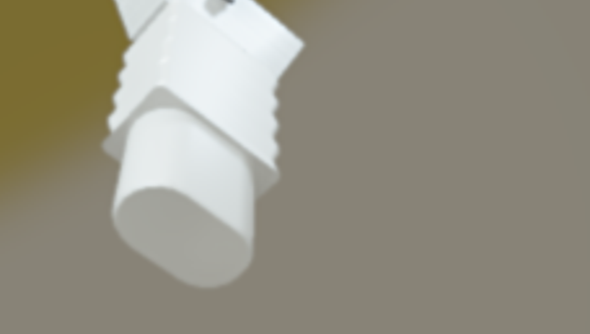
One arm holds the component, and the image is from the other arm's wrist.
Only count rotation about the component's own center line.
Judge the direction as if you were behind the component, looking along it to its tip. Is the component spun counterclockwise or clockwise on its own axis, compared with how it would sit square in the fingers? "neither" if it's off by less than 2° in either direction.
counterclockwise

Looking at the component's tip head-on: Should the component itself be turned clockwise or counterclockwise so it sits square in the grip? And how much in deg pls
counterclockwise, 6°
